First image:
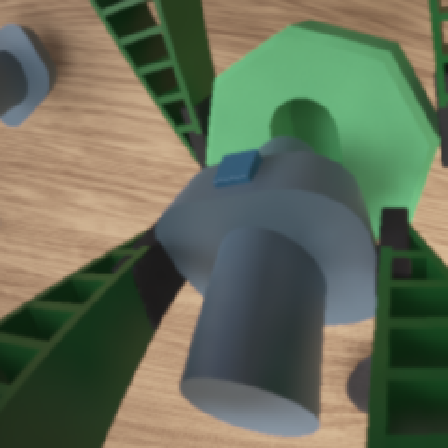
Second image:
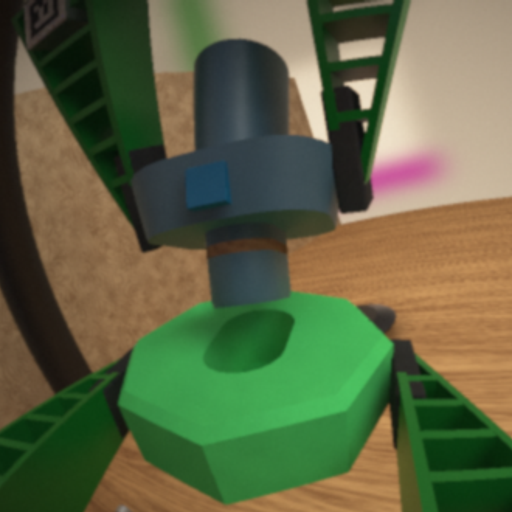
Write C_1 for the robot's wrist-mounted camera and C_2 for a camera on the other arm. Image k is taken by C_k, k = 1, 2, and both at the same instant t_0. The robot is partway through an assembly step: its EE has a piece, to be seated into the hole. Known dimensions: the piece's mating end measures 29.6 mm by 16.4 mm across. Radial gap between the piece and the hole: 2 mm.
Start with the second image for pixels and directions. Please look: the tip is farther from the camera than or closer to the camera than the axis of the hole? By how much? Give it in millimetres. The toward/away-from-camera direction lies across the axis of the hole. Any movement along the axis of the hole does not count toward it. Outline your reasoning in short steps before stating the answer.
The second image: tip at x=254, y=302, hole at x=251, y=336
The first image: tip at x=295, y=176, hole at x=307, y=155
Let g be the gap along the axis, d the offset away from the second image's camera, and s the offset to the right in the second image
s ≈ 2.2 mm
In the second image it looks 8.3 mm out along the axis: 0.9 g + 0.45 d - 0.01 s = 8.3
In the first image it looks 1.3 mm across the axis (right is positive): 0.92 d - 0.4 s = 1.3
Solving: g = 8.1 mm, d = 2.4 mm
Answer: 2.4 mm farther
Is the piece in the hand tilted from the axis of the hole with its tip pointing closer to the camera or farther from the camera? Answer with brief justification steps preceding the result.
If it were straight, the piece would be seen about 69° from end-on
It's seen about 89° from end-on
Its tail end leans 89 - 69 = 20° farther from the camera, so its tip points closer to the camera
Answer: closer
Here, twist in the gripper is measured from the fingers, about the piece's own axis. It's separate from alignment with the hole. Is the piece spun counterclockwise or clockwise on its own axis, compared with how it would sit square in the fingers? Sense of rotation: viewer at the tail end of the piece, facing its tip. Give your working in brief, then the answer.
Across its tip, its midline runs from x=226, y=305 to x=284, y=298
Square in the fingers, that would run from x=228, y=305 to x=283, y=298
So it's rolled about 9° counterclockwise
Answer: counterclockwise
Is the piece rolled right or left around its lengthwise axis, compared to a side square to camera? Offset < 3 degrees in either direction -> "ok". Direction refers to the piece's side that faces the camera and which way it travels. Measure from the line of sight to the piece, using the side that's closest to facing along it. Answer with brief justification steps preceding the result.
Across its tip, its midline runs from x=226, y=305 to x=284, y=298
Square to the camera, that would run from x=224, y=306 to x=285, y=298
So it's rolled about 17° left
Answer: left
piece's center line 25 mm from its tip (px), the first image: x=279, y=250
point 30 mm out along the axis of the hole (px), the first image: x=267, y=205
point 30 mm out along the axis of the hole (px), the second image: x=235, y=218
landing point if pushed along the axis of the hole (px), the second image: x=258, y=331
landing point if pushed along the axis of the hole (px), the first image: x=305, y=164
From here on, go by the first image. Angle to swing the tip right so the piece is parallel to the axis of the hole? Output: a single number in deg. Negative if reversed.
+6
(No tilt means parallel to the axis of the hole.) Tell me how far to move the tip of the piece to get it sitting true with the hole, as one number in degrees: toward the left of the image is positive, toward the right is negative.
-6°
